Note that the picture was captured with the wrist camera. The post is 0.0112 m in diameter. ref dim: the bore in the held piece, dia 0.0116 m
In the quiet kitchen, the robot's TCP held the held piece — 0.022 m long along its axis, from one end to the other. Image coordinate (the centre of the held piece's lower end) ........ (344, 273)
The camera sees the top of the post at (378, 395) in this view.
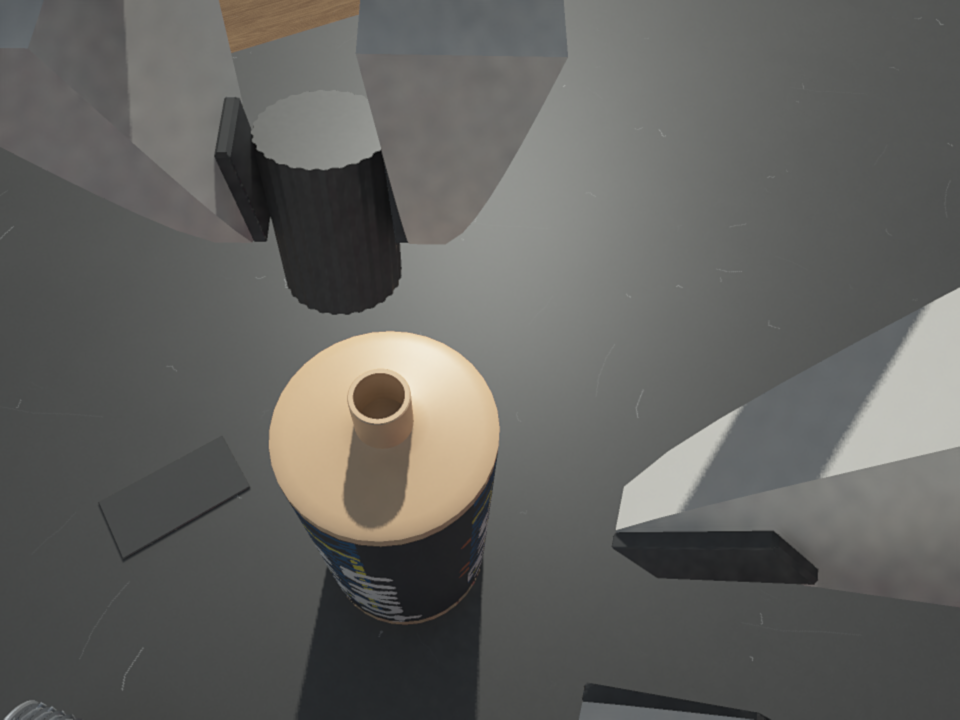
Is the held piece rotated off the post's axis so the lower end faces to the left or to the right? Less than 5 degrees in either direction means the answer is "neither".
neither

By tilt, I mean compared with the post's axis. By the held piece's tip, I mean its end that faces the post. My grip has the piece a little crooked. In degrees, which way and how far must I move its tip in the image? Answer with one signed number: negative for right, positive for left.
-2°

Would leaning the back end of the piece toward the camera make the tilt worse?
No

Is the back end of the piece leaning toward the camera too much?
No

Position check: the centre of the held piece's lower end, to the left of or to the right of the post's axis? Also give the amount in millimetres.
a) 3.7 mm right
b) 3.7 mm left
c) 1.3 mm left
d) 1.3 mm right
c

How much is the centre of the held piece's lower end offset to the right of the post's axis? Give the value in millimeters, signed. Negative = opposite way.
-1.3

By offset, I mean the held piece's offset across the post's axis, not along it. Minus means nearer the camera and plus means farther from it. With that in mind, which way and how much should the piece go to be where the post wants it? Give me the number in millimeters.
-0.9 mm

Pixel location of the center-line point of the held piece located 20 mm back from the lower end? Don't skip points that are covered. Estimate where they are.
(325, 144)

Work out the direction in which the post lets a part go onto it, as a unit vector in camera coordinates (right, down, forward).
[-0.03, 0.50, 0.86]

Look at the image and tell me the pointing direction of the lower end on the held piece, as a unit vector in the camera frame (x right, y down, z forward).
[-0.04, 0.63, 0.78]

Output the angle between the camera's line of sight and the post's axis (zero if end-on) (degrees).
28 degrees

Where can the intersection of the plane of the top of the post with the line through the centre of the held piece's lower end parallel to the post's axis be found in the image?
(370, 392)

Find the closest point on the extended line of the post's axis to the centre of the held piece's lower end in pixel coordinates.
(355, 276)
